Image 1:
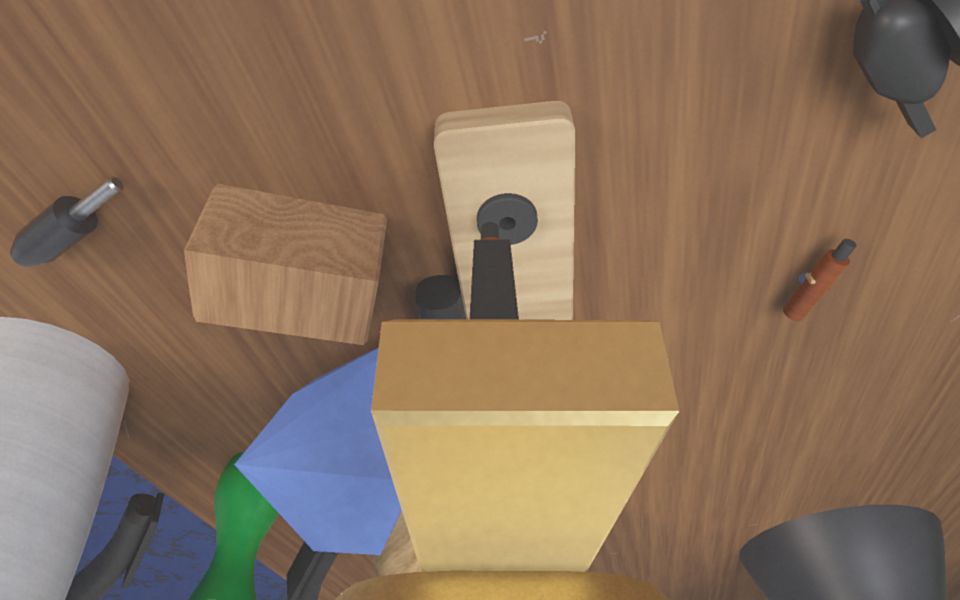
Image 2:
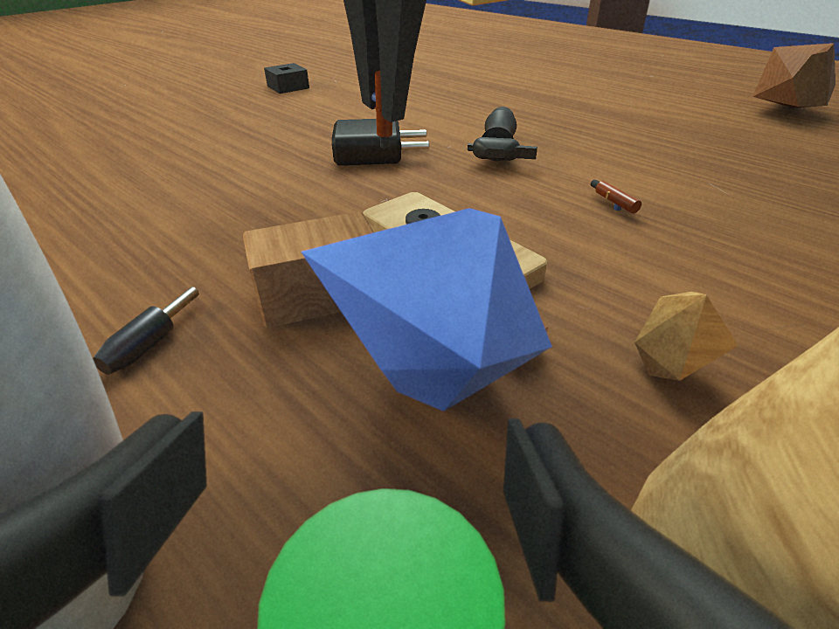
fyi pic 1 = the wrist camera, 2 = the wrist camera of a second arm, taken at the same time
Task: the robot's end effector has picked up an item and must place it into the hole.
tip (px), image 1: (490, 228)
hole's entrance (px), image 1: (507, 223)
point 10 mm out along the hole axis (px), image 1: (509, 250)
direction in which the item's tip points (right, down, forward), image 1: [0.00, -0.79, 0.61]
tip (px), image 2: (384, 146)
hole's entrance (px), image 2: (423, 216)
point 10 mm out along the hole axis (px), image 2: (423, 195)
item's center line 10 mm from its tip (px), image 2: (384, 123)
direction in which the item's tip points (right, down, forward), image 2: [-0.03, 0.72, 0.69]
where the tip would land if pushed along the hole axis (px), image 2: (387, 202)
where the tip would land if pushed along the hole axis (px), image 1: (486, 154)

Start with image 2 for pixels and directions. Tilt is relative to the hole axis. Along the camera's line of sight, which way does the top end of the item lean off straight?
Toward the camera

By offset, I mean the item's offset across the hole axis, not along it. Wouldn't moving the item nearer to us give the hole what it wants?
Yes

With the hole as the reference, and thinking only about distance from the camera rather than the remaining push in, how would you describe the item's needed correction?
Closer to the camera

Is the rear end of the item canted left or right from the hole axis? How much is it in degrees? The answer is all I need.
2.0 degrees right

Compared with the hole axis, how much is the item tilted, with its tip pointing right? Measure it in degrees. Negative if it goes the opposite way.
-2.0

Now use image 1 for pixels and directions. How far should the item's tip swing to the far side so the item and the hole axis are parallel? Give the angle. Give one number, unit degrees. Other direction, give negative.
5.3
